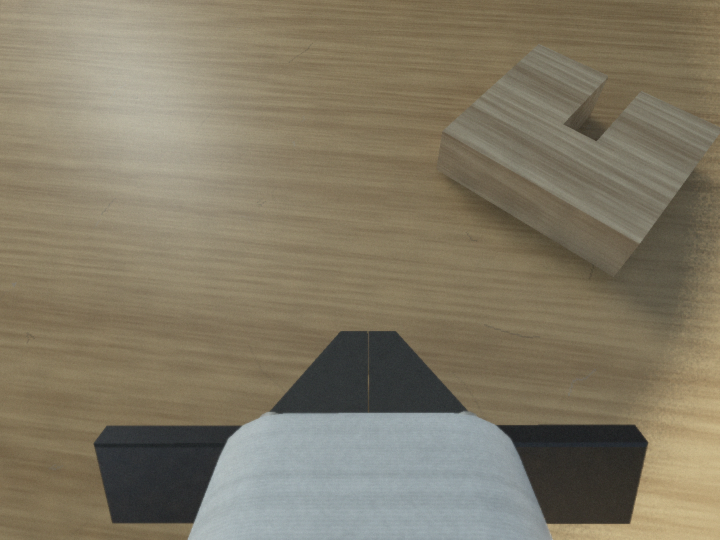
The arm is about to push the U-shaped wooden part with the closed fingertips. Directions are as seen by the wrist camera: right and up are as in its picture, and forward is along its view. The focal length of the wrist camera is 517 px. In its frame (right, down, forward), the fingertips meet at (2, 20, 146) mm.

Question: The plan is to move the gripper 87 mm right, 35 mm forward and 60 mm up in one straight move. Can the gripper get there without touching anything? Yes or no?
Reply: No

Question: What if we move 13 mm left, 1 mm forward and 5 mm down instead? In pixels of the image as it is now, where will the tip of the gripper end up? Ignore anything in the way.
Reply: (321, 358)

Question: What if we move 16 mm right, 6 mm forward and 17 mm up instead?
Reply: (423, 279)

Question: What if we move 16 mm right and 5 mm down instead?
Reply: (425, 360)

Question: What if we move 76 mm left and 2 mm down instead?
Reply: (97, 348)
